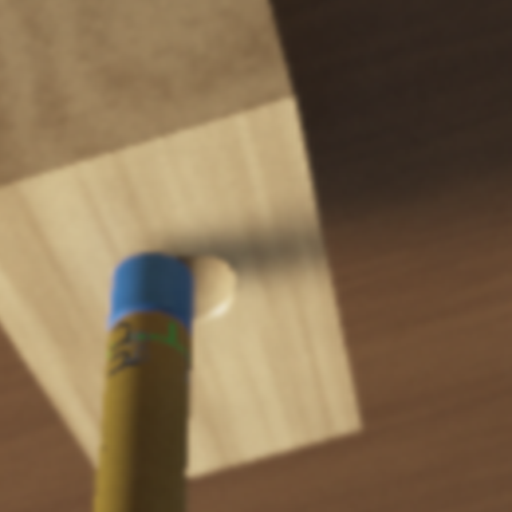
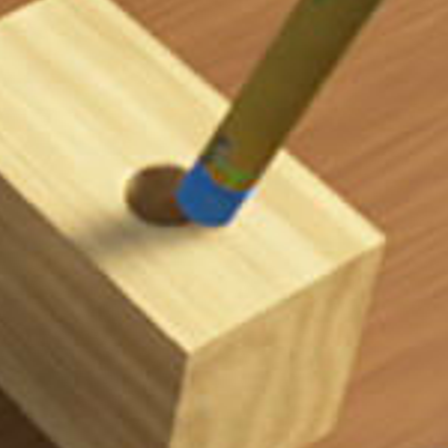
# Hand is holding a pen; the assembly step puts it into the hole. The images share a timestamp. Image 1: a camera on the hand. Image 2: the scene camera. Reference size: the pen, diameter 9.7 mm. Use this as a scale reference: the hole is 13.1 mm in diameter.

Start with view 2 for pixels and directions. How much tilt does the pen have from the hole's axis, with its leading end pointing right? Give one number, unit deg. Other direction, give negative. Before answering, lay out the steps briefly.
Leading end at [203, 206]
30 mm back along its center line: [288, 77]
If it were straight, that would be at [231, 60]
The difference has a component of 59.0 px right
At about 7.13 px/mm, that's 59.0 / 7.13 = 8.3 mm
Its rear end leans asin(8.3 / 30) = 16° that way, so its leading end points left
So: -16
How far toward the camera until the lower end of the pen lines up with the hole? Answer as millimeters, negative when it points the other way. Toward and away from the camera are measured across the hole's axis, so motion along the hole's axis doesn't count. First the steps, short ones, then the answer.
View 2: leading end at [203, 206], hole at [164, 193]
View 1: leading end at [154, 278], hole at [182, 294]
Let g be the gap along the axis, d the offset away from view 2's camera, and s the offset to the right in view 2
s ≈ 6.1 mm
In view 2 it looks -0.9 mm out along the axis: 0.7 g + 0.71 d - 0.01 s = -0.9
In view 1 it looks -2.8 mm across the axis (right is positive): -0.69 d - 0.73 s = -2.8
Solving: g = 1.2 mm, d = -2.4 mm
So: -2.4
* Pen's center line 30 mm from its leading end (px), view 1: [142, 487]
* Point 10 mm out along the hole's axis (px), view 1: [198, 365]
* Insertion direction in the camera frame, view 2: [-0.04, 0.72, 0.69]
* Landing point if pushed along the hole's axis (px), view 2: [202, 212]
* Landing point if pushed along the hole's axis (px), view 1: [152, 269]
